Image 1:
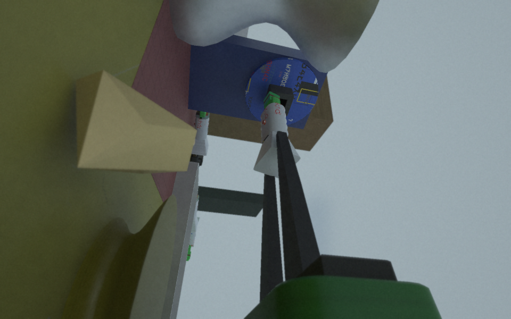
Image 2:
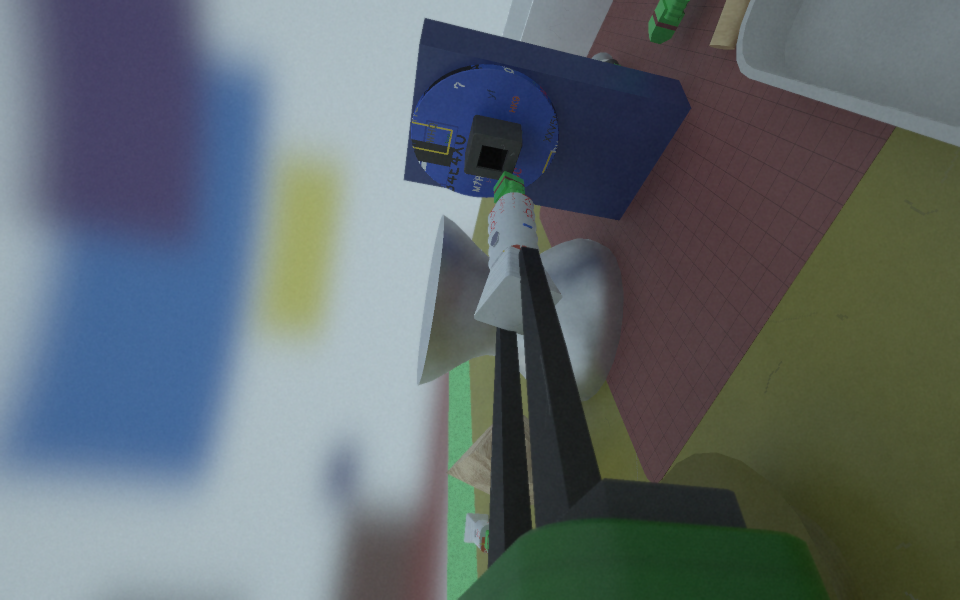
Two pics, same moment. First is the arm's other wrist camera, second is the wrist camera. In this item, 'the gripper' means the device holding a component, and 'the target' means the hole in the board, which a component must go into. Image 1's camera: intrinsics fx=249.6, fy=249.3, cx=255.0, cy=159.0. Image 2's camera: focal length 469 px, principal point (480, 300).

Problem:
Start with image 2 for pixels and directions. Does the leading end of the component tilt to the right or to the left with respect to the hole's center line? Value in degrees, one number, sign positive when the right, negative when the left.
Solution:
-1
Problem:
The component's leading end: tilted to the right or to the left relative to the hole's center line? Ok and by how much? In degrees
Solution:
Left, 1°
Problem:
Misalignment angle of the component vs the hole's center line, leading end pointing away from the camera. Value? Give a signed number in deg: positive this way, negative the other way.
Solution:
+5
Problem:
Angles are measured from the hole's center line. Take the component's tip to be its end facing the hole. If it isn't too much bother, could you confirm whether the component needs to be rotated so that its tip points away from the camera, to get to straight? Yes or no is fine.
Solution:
No
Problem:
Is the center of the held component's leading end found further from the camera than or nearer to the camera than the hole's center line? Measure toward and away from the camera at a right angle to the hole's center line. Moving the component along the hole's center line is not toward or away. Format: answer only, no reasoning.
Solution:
Further
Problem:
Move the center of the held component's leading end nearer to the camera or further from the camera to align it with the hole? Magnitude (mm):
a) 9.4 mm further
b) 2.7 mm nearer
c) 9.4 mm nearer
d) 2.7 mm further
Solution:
c
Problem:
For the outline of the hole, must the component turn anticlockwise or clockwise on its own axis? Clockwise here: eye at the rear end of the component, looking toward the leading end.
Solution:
Anticlockwise
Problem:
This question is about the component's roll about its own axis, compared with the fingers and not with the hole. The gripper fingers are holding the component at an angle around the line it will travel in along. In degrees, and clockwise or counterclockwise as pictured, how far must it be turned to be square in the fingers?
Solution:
15 degrees, counterclockwise
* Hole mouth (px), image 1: (279, 104)
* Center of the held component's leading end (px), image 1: (271, 94)
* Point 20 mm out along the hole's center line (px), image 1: (281, 118)
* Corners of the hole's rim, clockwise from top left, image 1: (274, 97), (286, 100), (283, 110), (271, 108)
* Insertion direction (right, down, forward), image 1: [-0.02, -0.68, 0.73]
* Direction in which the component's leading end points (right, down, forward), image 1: [0.00, -0.75, 0.67]
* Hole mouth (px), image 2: (492, 159)
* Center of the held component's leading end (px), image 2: (508, 177)
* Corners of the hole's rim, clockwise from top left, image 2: (483, 146), (507, 151), (501, 171), (477, 166)
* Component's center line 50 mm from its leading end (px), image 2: (513, 258)
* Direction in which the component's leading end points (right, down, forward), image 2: [0.00, -0.75, 0.67]
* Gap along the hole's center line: 0.4 mm
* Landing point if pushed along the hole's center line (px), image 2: (508, 177)
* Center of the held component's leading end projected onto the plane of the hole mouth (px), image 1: (271, 94)
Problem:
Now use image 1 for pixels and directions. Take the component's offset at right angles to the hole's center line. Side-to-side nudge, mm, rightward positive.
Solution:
5.0 mm
